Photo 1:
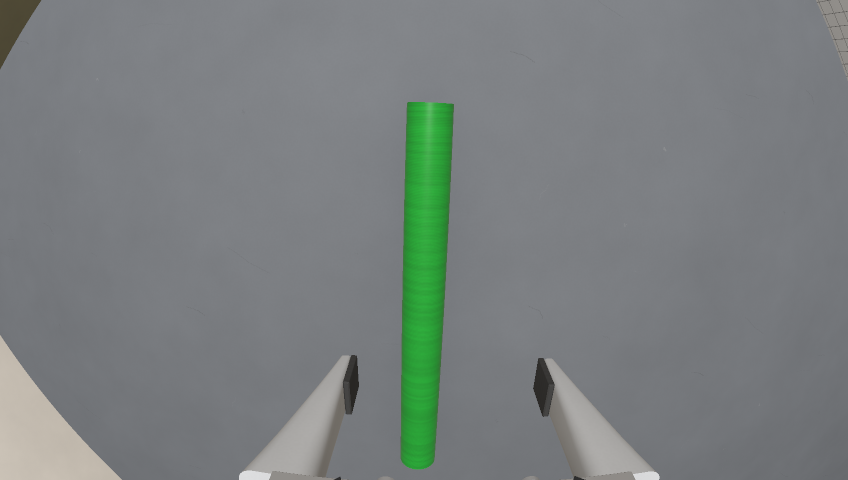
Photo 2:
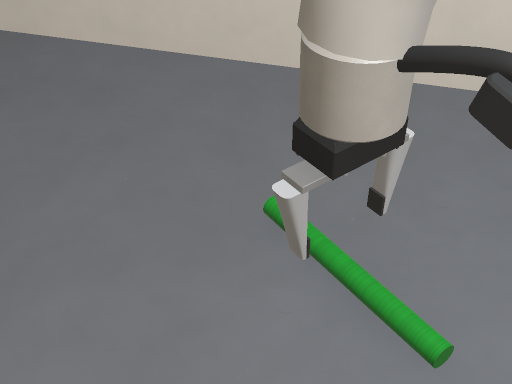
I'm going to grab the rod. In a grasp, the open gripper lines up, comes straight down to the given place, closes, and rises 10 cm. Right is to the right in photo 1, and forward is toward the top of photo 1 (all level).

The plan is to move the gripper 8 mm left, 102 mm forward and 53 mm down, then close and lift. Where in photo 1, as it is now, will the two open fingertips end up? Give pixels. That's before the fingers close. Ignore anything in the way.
[349, 102] and [506, 106]

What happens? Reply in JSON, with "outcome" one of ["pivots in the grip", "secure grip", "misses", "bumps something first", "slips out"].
{"outcome": "secure grip"}
